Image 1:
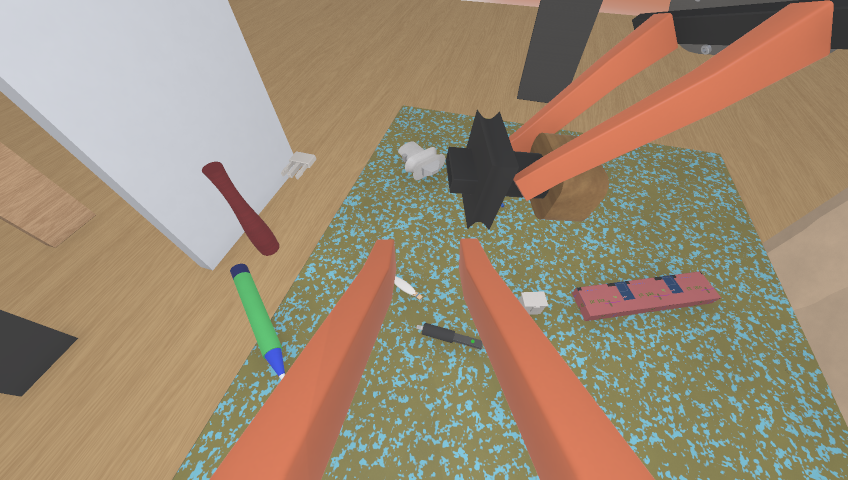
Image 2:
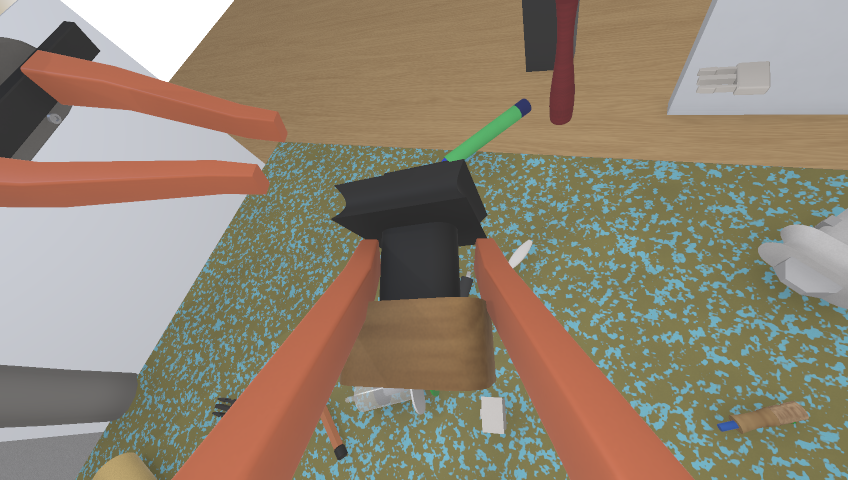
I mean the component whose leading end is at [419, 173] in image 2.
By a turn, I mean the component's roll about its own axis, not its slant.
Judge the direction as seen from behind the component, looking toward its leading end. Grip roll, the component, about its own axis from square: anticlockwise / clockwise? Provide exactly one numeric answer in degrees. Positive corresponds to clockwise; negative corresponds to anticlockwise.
-19
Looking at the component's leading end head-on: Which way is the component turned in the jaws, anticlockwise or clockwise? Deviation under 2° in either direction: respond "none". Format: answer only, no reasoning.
Clockwise
